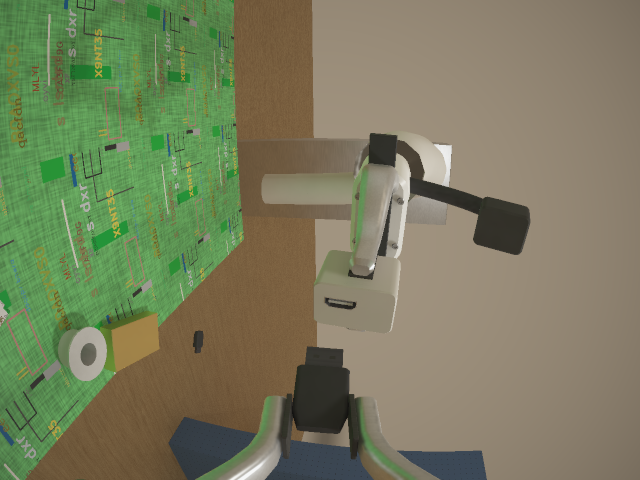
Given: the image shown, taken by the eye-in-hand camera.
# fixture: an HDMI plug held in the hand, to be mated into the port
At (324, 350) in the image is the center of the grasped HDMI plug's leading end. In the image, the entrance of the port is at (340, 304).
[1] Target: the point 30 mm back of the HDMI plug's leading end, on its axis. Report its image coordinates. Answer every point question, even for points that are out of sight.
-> (319, 422)

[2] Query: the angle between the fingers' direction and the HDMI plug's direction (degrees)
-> 24°

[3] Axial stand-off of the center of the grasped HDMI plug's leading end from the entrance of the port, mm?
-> 29.5 mm

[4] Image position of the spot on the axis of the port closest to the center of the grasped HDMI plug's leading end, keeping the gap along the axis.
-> (324, 350)

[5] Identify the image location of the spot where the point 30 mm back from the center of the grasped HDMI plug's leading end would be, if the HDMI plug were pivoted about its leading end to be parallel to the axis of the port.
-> (303, 412)

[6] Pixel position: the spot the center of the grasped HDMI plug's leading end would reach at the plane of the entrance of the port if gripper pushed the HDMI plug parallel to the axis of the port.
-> (340, 303)

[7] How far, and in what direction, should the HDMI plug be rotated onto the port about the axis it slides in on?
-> 4 degrees counterclockwise

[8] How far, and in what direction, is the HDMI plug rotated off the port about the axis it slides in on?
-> 4 degrees clockwise

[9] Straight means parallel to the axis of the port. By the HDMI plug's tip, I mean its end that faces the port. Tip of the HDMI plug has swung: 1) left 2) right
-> 1

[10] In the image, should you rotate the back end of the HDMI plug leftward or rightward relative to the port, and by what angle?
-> Leftward, 12°

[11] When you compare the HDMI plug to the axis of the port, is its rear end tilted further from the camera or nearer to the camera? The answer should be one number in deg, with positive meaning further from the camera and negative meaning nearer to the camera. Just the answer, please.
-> 9
